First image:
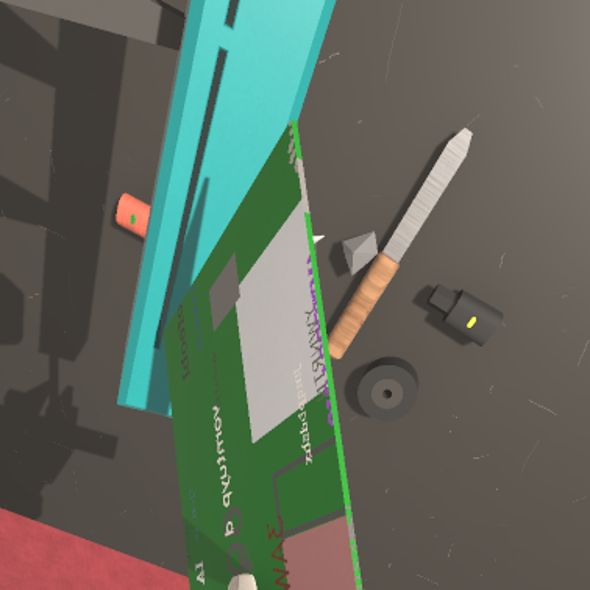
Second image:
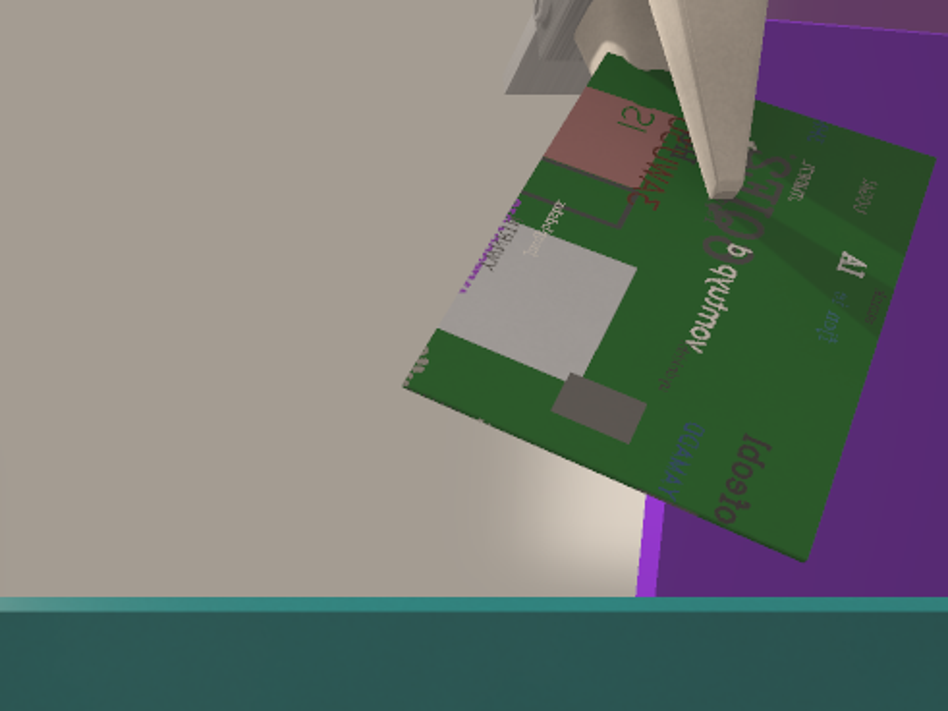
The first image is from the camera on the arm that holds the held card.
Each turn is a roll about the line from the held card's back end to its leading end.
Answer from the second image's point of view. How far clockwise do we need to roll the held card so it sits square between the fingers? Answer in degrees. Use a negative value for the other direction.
9
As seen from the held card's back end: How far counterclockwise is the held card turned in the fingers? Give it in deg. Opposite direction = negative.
-9
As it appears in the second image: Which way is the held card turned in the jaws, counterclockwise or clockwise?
Counterclockwise
